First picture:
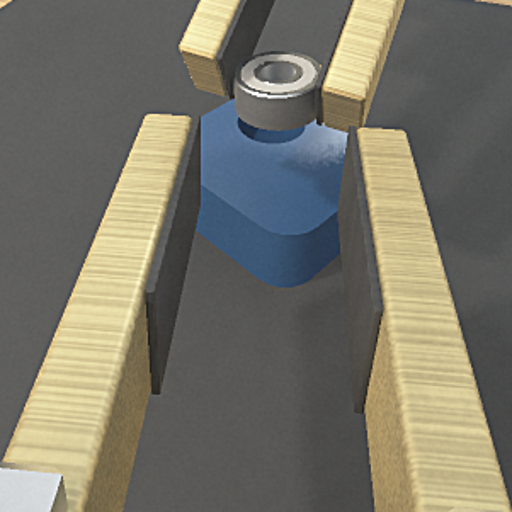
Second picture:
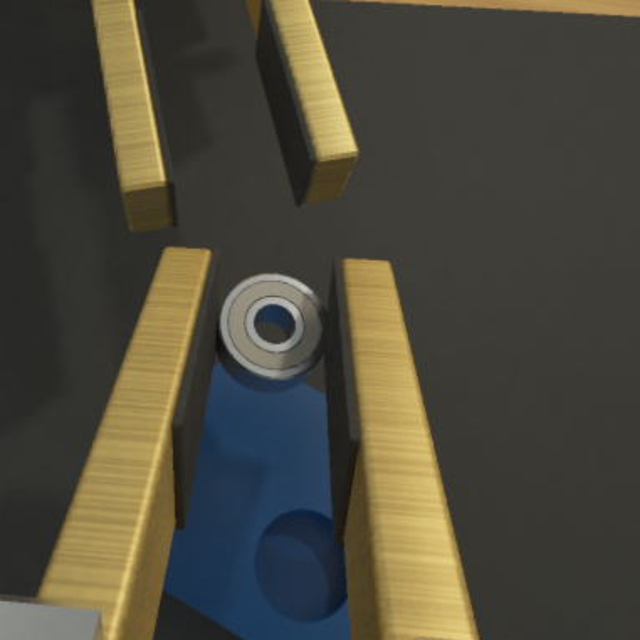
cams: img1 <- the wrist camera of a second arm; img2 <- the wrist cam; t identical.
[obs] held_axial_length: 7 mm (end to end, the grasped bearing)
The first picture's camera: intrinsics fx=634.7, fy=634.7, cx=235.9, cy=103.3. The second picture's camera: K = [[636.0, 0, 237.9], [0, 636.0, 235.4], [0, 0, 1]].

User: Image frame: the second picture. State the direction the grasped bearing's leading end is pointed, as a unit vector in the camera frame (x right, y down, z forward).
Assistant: [-0.11, 0.48, 0.87]

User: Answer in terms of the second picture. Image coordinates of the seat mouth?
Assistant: (304, 563)

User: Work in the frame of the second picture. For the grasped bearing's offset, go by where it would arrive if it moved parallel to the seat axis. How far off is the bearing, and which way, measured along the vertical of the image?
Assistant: 29.4 mm toward the top

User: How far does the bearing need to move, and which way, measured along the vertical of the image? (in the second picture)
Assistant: 29.4 mm toward the bottom

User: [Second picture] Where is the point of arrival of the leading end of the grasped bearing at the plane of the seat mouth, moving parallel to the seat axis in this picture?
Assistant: (255, 389)

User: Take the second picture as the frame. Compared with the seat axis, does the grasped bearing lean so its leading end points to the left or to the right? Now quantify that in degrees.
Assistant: Left, 4°

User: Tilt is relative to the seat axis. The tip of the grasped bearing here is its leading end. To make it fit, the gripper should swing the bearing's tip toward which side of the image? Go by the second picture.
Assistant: Right

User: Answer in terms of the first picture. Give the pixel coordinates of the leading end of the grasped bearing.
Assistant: (278, 104)

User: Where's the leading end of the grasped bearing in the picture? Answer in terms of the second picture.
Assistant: (267, 340)

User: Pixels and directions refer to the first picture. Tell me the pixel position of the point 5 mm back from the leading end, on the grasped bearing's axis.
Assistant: (278, 81)

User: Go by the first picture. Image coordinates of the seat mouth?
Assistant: (271, 122)

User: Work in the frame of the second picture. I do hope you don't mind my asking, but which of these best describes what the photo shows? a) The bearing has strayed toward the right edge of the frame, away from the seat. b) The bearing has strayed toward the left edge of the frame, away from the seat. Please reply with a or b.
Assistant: b

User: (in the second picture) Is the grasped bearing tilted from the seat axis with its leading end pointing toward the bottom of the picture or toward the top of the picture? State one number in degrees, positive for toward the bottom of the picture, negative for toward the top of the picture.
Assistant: 0

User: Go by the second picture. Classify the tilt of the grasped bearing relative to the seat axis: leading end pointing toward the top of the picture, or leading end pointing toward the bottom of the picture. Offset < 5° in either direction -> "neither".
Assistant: neither

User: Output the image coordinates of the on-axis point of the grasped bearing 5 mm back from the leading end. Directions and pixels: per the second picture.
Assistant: (272, 328)

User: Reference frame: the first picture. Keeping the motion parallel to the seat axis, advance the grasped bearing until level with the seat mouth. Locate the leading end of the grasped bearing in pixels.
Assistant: (272, 209)

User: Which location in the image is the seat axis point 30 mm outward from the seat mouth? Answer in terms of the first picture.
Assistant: (277, 13)

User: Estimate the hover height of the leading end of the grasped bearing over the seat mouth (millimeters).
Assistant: 26.5 mm

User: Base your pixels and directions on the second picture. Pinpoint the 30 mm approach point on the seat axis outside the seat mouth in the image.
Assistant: (336, 553)
